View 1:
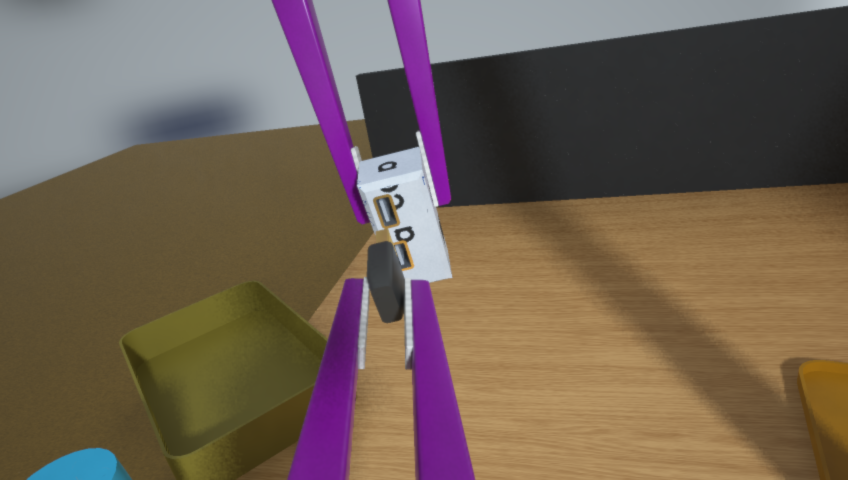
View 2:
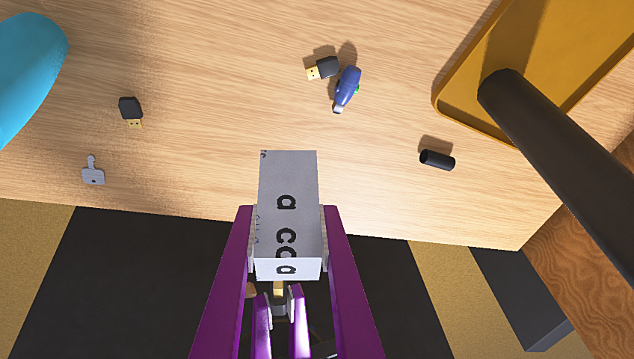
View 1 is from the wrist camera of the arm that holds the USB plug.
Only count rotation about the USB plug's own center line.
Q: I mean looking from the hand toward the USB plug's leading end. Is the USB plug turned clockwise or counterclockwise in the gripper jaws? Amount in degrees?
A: Counterclockwise, 17 deg
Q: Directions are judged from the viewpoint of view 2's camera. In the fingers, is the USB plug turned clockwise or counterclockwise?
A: Clockwise
